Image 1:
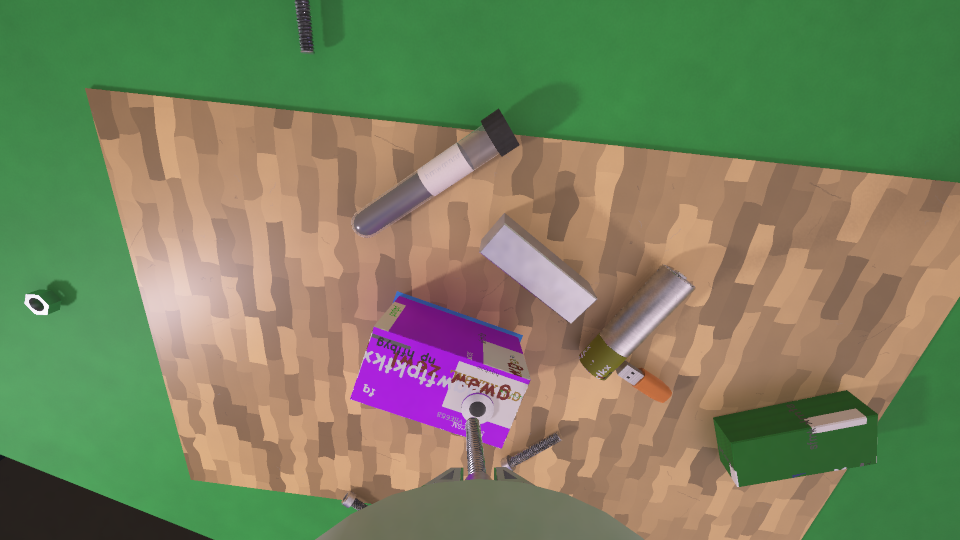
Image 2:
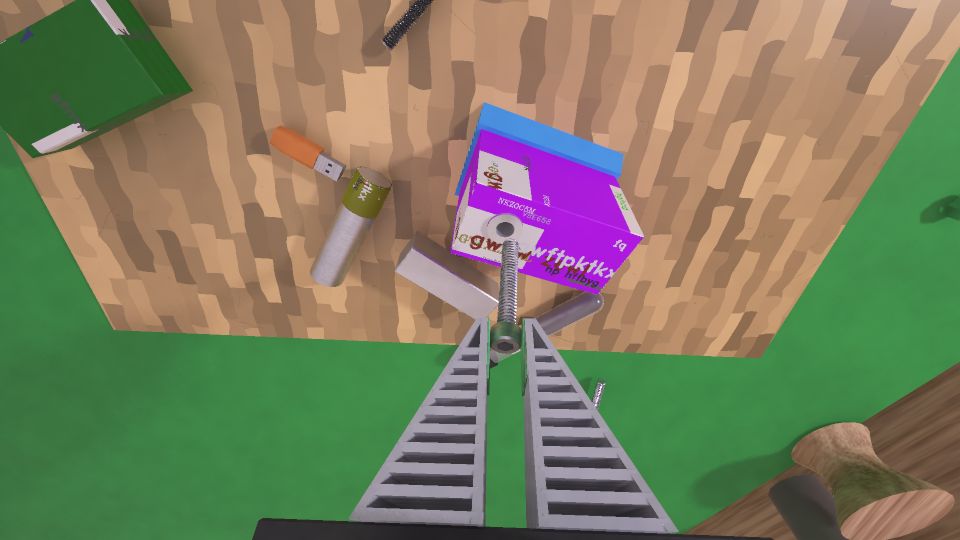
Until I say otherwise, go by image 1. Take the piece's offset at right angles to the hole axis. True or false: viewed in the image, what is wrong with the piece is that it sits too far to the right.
False
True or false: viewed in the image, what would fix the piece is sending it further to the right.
True
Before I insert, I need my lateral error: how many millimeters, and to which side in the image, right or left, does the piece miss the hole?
1.9 mm, left
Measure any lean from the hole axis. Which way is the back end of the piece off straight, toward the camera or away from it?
Toward the camera, by 6°.
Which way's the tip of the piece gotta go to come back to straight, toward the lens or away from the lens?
Toward
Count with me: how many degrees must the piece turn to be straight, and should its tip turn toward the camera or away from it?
6 degrees, toward the camera.
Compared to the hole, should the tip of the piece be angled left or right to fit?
Right.
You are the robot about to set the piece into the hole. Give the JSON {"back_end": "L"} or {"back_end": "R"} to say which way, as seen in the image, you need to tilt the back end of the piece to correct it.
{"back_end": "L"}
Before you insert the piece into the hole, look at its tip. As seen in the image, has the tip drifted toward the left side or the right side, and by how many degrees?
The left side, 3 degrees
